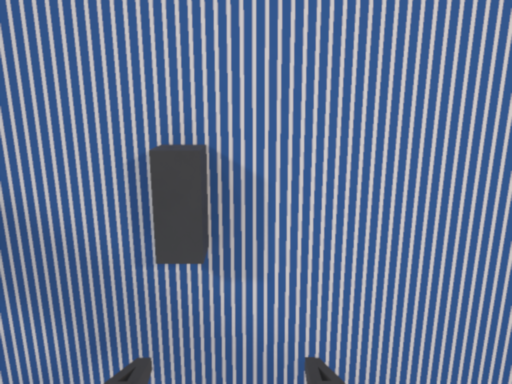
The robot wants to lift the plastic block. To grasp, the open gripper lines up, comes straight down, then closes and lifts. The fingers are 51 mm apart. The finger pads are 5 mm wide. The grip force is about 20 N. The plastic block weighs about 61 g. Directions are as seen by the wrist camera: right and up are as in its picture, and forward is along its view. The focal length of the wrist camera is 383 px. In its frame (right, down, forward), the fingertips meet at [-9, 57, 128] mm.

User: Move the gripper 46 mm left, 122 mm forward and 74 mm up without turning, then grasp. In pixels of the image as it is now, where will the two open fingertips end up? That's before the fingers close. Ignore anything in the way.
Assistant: [132, 166] and [210, 165]

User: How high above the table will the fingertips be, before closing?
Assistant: 12 mm

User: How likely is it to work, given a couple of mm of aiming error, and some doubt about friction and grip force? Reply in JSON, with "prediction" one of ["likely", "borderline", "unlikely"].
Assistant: {"prediction": "likely"}

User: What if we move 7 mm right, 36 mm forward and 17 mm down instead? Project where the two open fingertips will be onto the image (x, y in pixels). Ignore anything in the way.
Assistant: [191, 365] and [310, 365]

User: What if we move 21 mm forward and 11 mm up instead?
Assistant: [166, 310] and [297, 310]

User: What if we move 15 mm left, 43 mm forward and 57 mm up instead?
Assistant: [143, 191] and [257, 191]

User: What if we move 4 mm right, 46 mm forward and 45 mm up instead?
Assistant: [188, 219] and [301, 219]

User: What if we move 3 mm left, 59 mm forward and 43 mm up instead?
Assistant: [179, 221] and [283, 221]
